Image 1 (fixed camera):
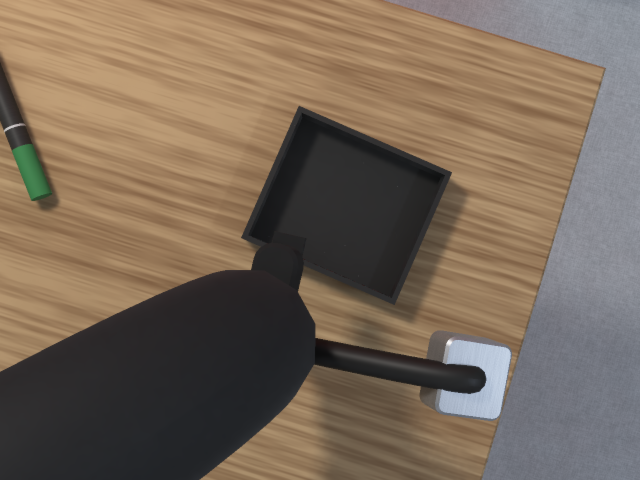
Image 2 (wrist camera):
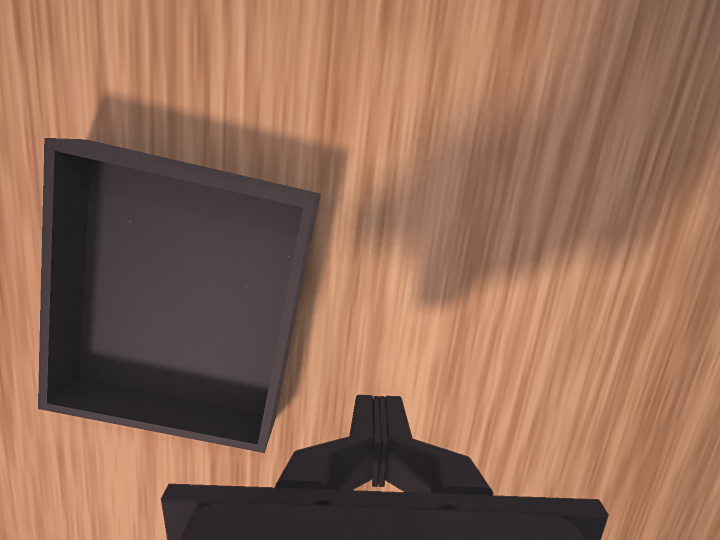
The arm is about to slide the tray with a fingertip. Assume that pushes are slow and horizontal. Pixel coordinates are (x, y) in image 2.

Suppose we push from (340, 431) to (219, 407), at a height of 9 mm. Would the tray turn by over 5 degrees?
Yes
